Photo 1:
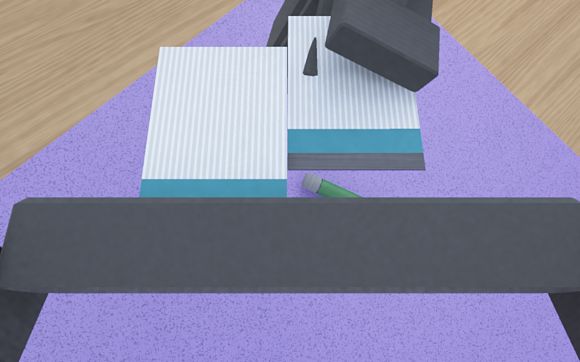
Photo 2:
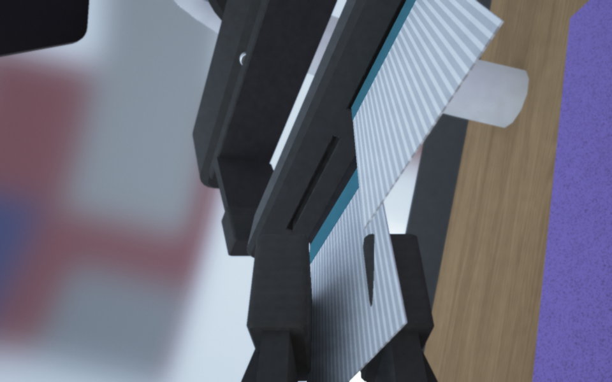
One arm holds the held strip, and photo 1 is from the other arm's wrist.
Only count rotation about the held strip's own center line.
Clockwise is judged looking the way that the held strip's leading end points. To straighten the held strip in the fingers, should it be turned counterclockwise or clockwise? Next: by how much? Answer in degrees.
25° counterclockwise
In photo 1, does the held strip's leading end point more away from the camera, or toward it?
toward
